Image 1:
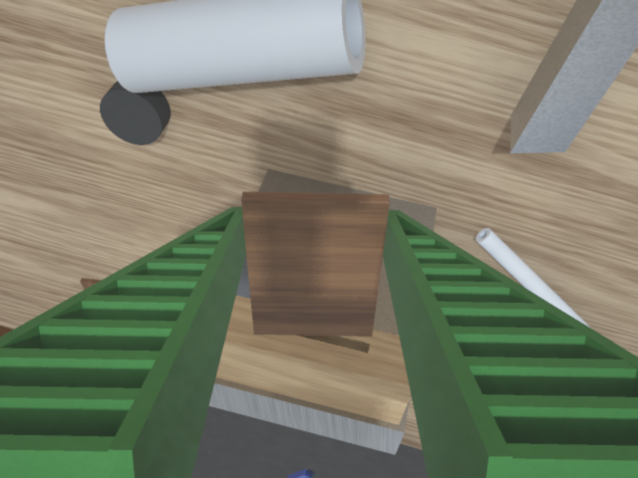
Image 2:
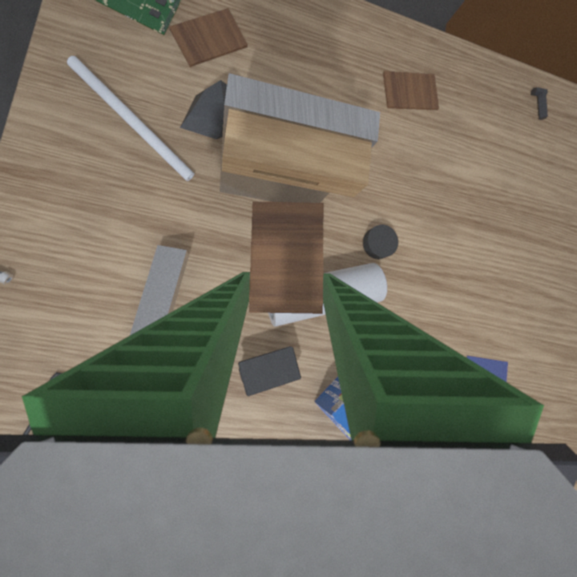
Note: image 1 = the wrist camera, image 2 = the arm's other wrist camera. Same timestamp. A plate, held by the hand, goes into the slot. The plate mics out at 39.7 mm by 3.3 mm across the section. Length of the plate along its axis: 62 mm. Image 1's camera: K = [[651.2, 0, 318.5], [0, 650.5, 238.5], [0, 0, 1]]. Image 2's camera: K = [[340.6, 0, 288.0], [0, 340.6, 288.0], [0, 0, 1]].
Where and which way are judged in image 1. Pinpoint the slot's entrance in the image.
[316, 334]
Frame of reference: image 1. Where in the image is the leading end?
[313, 331]
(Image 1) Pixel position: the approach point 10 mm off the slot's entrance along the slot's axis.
[319, 319]
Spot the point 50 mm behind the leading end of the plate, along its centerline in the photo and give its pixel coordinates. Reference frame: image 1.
[315, 227]
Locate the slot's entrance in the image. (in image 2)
[286, 177]
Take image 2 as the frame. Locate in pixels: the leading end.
[288, 203]
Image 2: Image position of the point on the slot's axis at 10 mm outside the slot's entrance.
[284, 193]
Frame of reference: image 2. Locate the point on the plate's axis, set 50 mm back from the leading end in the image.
[286, 291]
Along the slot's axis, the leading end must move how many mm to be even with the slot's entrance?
20.8 mm
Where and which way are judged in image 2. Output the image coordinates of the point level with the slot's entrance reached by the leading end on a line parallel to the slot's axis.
[291, 167]
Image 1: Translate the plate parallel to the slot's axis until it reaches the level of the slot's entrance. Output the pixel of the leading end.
[307, 365]
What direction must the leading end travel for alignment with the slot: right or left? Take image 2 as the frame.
left
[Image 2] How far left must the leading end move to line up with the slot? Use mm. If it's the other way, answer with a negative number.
2.5
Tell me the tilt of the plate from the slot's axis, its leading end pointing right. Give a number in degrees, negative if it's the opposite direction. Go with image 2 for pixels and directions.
-5
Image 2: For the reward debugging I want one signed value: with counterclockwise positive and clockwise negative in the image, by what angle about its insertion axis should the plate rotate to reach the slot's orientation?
-12°
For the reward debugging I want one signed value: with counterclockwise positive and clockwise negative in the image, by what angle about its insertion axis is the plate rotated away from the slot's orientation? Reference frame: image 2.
12°
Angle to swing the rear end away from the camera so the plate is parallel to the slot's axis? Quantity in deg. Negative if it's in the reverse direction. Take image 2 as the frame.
0
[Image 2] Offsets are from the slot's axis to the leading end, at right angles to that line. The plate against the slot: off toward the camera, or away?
toward the camera
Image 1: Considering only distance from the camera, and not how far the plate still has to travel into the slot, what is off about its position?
It is too close to the camera
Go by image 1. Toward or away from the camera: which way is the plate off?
Toward the camera
